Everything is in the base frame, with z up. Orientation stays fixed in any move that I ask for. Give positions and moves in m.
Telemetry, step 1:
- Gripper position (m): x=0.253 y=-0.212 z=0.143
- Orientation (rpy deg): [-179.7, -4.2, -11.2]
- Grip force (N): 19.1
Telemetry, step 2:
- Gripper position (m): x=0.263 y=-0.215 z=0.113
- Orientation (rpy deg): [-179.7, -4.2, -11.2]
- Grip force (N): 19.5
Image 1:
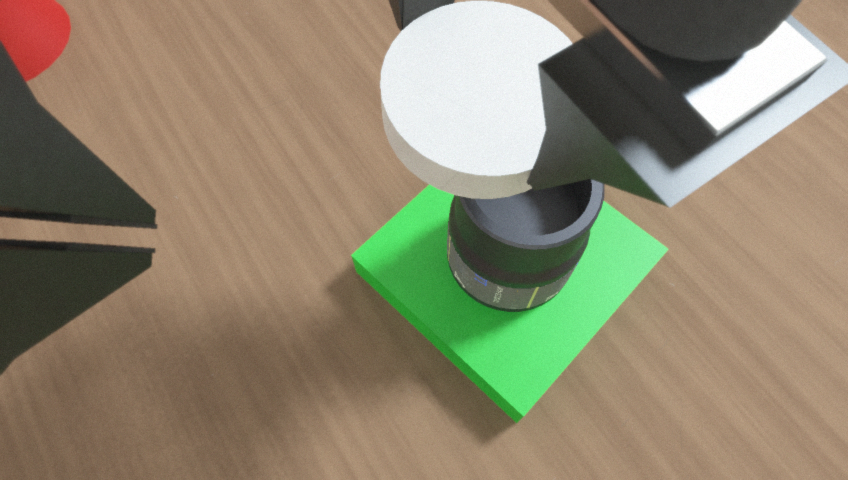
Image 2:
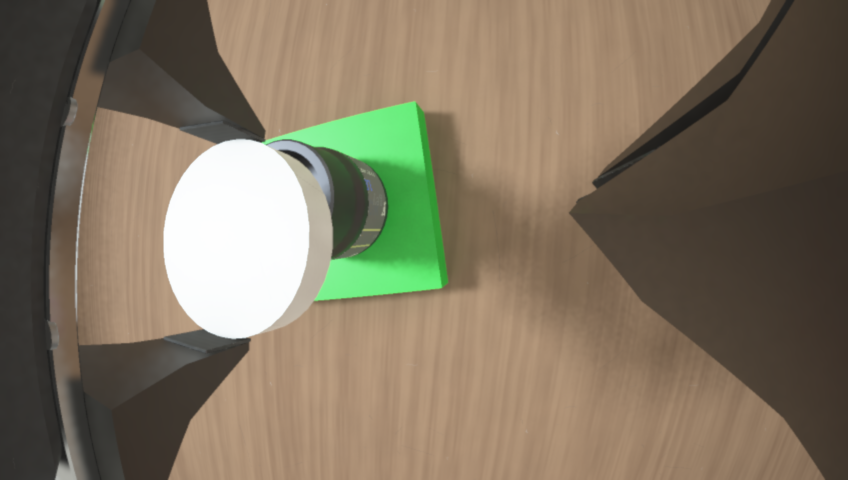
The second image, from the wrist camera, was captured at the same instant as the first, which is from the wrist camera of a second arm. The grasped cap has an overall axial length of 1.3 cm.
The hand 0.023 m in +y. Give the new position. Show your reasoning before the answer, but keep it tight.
Now at x=0.263 y=-0.215 z=0.113
Move by x=0.000 y=0.023 z=0.000
x: 0.263 + 0.000 = 0.263
y: -0.215 + 0.023 = -0.192
z: 0.113 + 0.000 = 0.113
Answer: x=0.263 y=-0.192 z=0.113
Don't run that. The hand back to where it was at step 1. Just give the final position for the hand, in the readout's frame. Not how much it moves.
x=0.253 y=-0.212 z=0.143
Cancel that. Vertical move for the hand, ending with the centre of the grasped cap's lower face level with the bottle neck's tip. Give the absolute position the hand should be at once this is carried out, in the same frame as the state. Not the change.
x=0.263 y=-0.215 z=0.082
